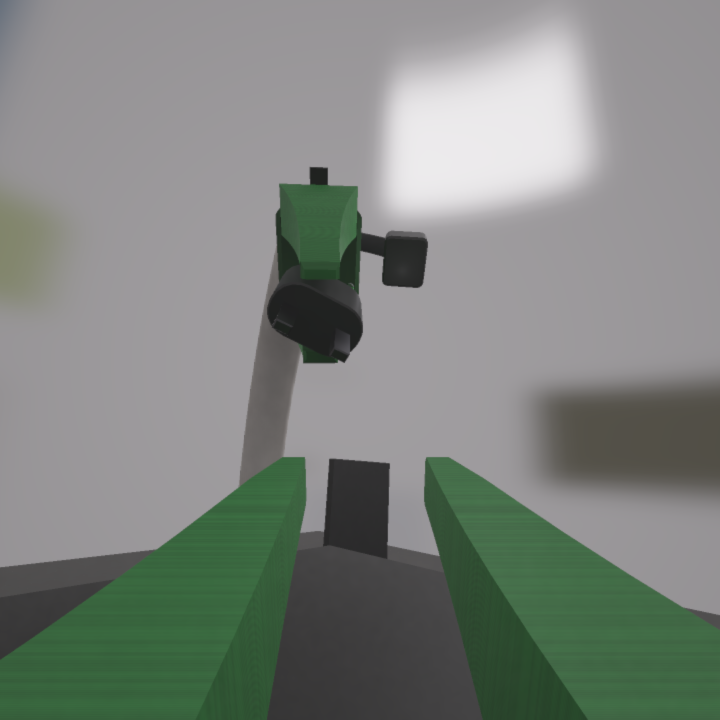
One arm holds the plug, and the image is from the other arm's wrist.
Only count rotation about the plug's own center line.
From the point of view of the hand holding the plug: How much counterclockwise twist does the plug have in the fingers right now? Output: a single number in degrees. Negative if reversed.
27

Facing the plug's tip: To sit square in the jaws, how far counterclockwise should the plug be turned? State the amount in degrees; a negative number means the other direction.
27

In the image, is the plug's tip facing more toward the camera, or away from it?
Toward
